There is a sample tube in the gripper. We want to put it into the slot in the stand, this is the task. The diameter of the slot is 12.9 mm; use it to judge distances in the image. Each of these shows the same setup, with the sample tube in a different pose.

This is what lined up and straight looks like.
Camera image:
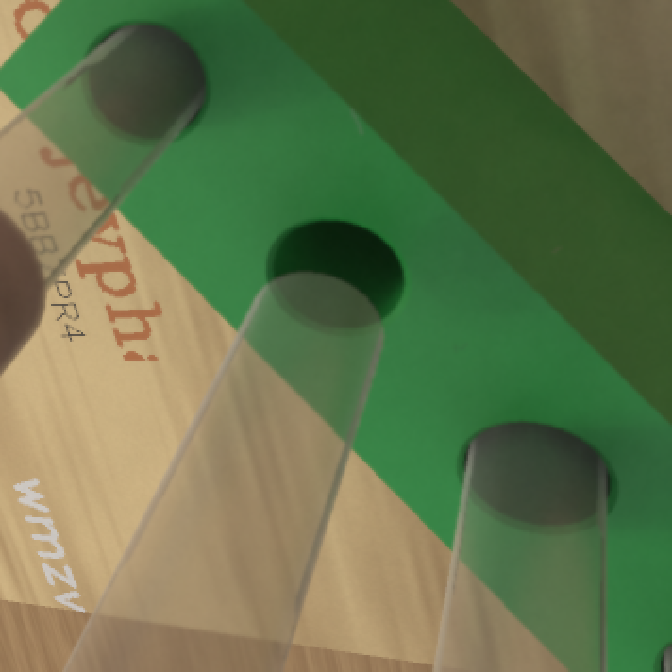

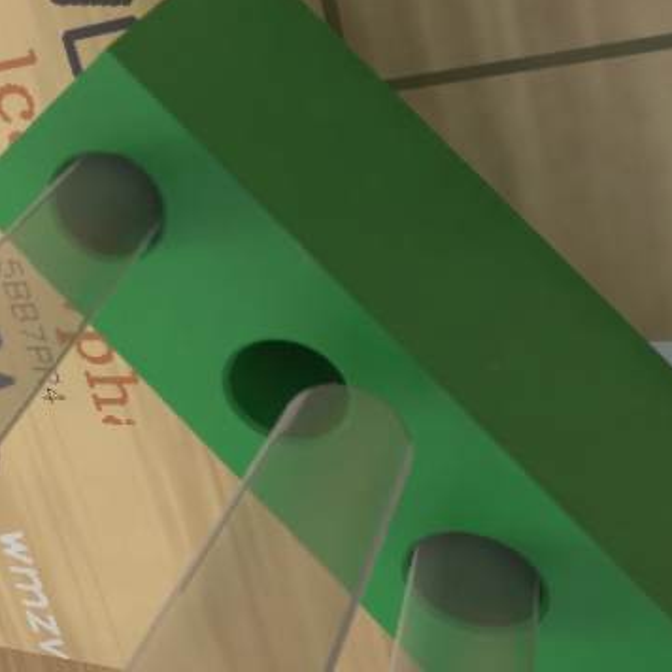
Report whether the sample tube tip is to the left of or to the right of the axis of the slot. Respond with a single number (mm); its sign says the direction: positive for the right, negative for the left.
+6.9
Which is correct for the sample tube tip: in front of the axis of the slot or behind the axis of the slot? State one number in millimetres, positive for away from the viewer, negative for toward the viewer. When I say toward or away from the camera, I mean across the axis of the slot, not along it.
-3.7
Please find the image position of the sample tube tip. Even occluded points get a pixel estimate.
(347, 436)

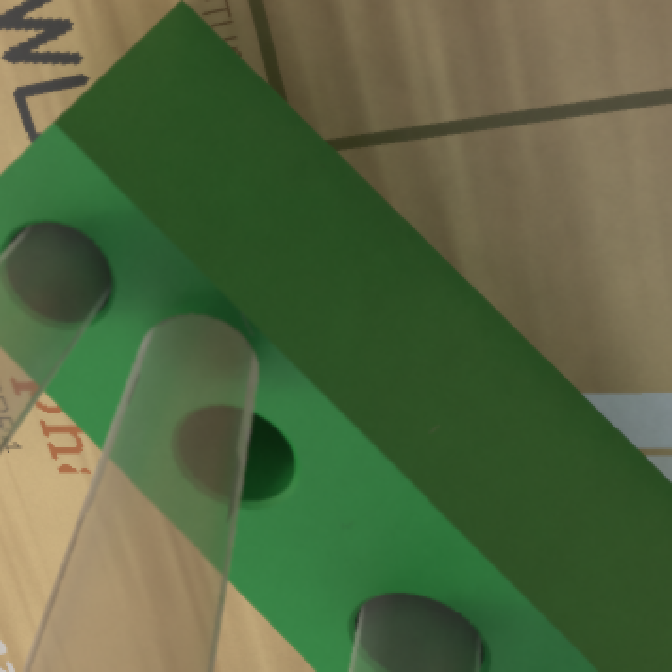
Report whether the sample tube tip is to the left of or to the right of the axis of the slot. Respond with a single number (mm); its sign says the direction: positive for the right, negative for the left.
-7.2
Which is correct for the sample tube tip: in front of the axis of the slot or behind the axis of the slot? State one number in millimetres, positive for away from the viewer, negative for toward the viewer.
-12.3
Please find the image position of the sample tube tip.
(198, 362)

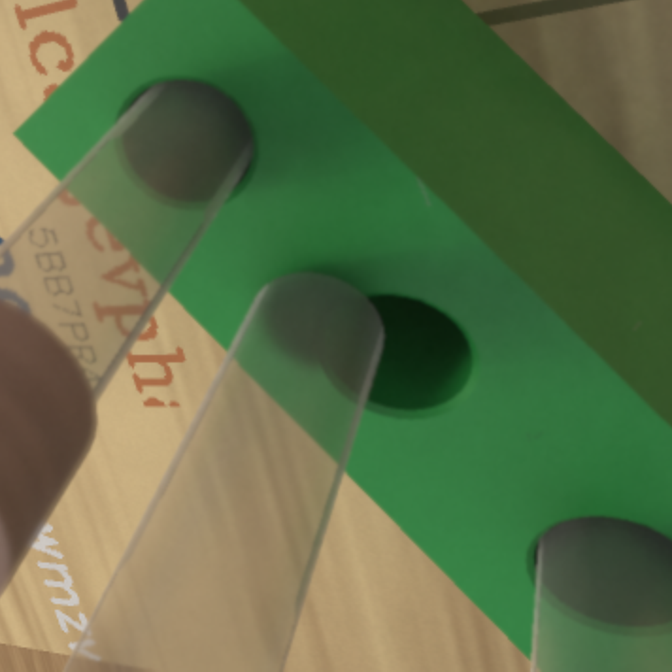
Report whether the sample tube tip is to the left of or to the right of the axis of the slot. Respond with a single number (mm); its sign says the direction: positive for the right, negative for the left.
-7.4
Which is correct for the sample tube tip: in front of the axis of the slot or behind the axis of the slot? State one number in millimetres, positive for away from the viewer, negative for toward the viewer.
-1.0
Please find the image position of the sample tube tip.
(317, 323)

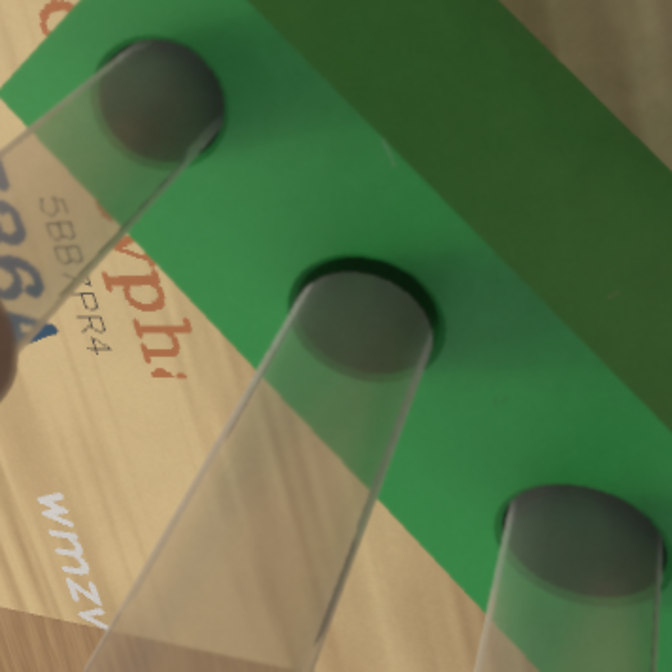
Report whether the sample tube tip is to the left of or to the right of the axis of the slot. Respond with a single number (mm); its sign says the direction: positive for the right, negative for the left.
+0.1
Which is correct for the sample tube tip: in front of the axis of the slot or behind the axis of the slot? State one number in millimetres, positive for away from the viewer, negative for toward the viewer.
-0.1
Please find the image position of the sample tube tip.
(362, 324)

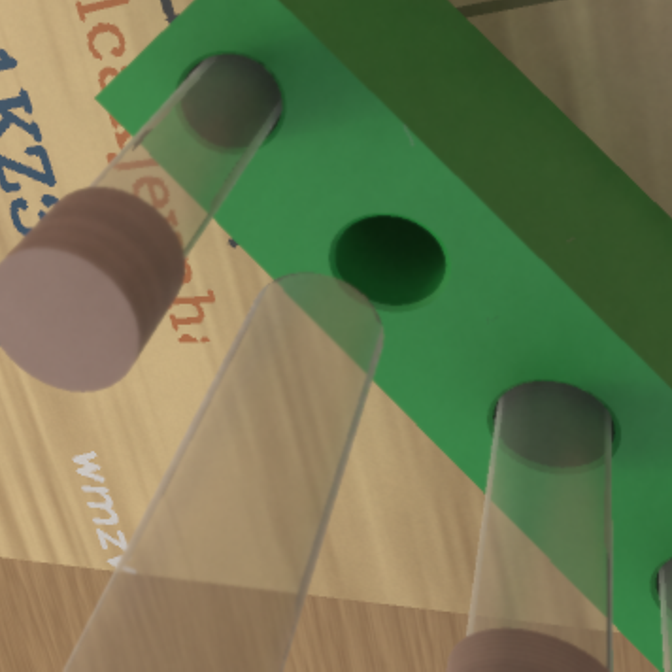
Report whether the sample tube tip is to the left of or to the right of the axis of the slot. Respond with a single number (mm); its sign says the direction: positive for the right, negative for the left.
-4.6
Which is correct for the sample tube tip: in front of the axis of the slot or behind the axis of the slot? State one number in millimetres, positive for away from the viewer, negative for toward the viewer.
-10.9
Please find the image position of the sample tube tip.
(317, 323)

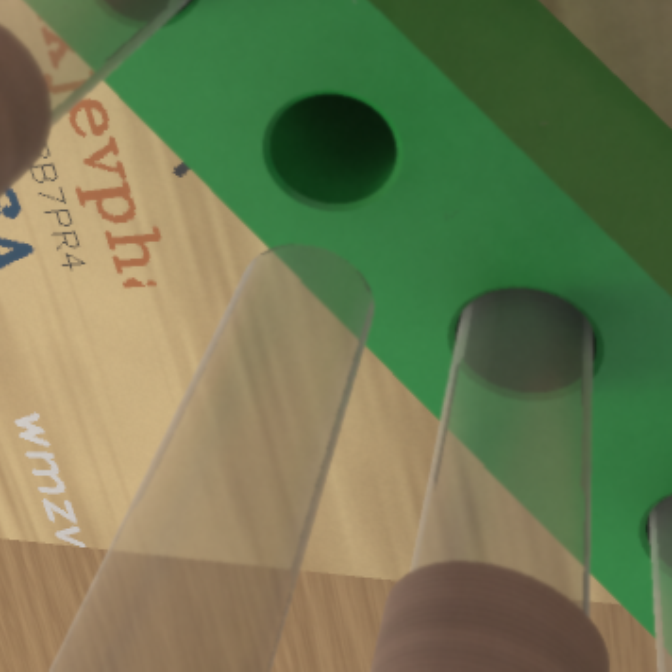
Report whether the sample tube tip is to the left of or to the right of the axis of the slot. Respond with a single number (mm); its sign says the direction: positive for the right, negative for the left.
+3.8
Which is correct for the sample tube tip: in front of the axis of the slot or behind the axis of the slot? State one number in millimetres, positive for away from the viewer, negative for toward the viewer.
+6.5
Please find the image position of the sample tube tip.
(307, 294)

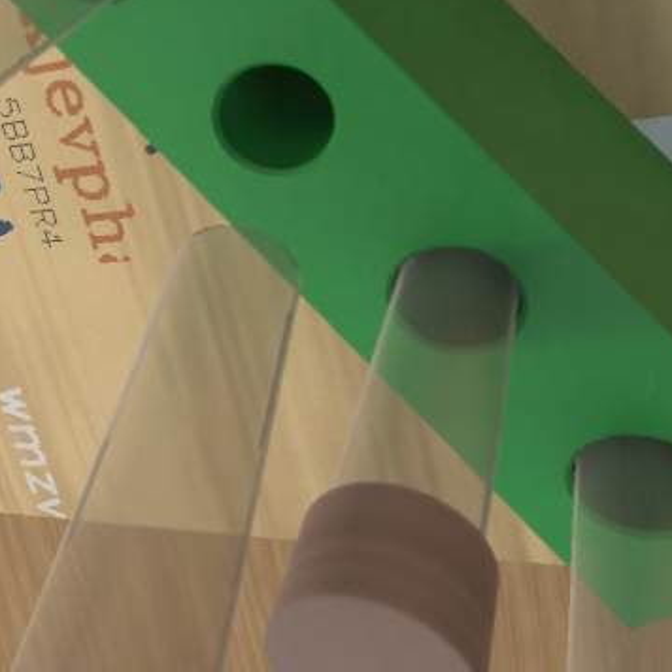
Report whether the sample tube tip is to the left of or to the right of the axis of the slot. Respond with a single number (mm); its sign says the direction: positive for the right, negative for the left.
+5.0
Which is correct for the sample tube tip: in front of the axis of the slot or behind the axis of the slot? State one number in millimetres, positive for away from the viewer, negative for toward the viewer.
+5.8
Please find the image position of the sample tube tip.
(236, 272)
